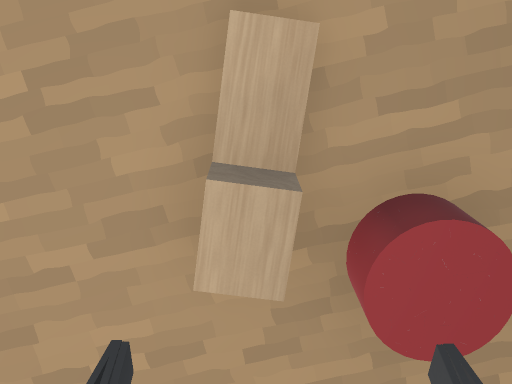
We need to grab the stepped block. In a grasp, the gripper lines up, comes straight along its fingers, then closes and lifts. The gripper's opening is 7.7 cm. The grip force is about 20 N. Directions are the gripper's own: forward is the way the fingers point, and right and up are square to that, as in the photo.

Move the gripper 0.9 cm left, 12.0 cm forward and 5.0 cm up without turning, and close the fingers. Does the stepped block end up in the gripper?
No

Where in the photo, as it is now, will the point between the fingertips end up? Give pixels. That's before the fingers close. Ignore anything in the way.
(249, 44)

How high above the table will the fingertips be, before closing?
2.8 cm

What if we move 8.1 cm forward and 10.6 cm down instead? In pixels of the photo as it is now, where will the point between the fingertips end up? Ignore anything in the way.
(263, 375)

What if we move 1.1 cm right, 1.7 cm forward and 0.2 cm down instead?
(317, 315)

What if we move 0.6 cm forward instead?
(279, 338)
